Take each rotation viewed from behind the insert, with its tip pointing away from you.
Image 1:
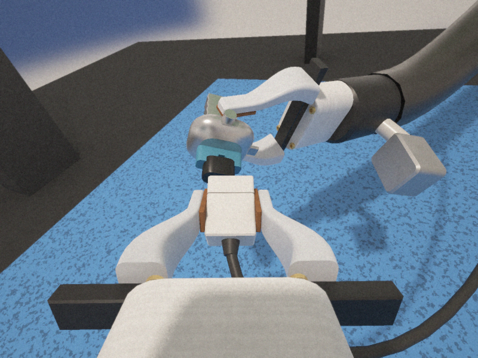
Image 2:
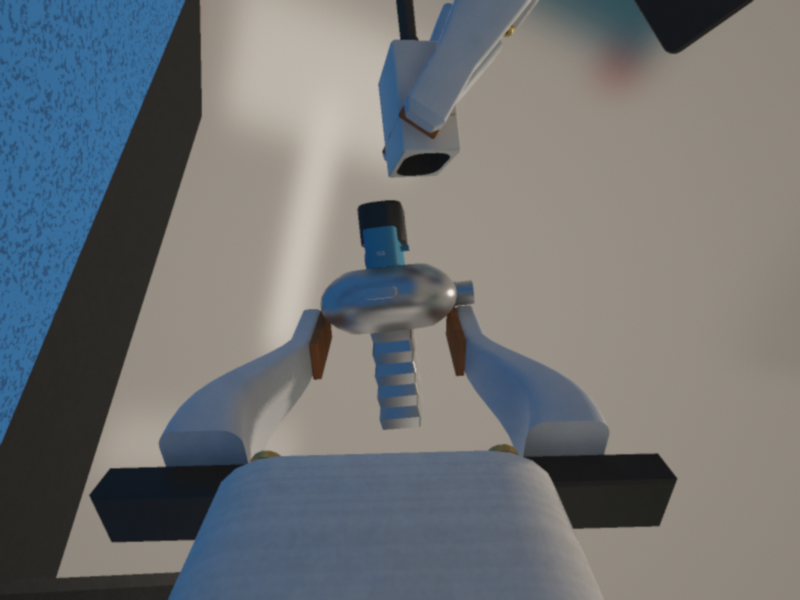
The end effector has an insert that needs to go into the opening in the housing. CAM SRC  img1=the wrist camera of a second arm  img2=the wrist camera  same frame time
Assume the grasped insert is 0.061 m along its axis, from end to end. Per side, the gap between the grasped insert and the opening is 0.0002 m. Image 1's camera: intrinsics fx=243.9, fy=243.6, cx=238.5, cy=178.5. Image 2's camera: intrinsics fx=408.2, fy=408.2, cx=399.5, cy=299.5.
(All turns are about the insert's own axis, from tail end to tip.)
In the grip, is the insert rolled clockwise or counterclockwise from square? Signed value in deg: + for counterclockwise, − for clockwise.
6

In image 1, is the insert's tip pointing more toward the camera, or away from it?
Toward
